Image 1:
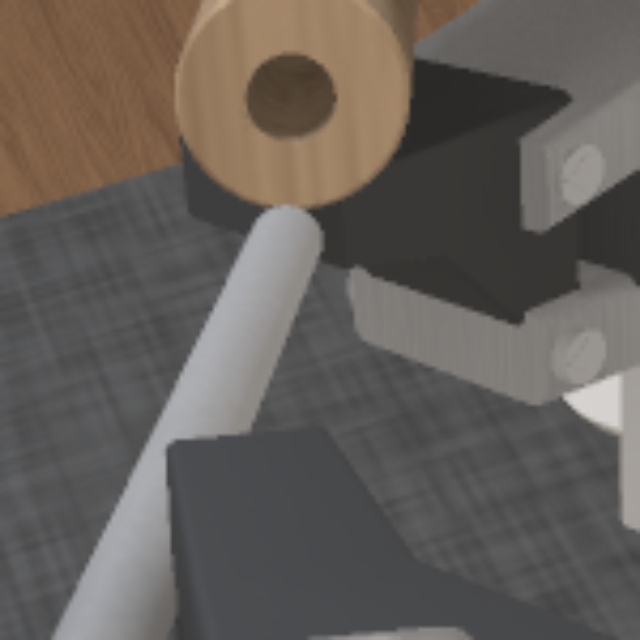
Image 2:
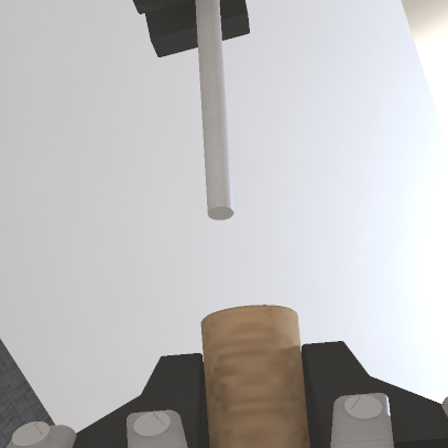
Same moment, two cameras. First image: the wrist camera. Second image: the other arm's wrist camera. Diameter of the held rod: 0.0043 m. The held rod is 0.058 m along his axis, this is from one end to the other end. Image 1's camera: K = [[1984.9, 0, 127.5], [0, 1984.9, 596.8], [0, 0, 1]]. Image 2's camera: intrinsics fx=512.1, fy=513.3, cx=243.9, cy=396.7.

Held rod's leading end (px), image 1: (287, 240)
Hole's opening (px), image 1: (290, 98)
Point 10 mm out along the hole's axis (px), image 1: (279, 146)
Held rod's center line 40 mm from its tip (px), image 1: (140, 570)
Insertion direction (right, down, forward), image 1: [0.14, -0.51, 0.85]
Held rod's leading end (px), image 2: (220, 213)
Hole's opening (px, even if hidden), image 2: (249, 318)
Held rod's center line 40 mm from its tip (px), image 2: (207, 7)
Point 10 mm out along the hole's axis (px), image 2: (244, 258)
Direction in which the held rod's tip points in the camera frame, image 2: [0.07, 0.98, -0.18]
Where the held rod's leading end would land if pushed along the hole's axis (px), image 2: (228, 318)
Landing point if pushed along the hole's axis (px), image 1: (306, 145)
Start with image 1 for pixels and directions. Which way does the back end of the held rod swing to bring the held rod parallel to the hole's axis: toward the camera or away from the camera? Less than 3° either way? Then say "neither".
neither
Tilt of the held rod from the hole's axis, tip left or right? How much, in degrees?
Right, 5°
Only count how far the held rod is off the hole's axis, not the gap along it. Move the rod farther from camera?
No
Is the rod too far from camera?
Yes
